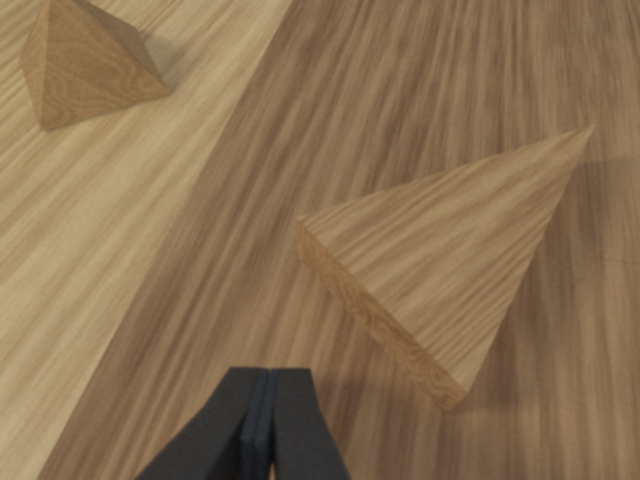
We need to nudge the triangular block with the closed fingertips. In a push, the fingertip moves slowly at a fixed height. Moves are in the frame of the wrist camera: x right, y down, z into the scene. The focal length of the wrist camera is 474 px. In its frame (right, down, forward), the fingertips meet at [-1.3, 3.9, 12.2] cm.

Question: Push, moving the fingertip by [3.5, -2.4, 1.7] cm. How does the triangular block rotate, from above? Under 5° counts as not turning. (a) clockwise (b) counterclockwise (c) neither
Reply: c

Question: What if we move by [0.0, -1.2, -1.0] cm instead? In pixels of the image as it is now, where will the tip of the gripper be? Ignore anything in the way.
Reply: [263, 354]
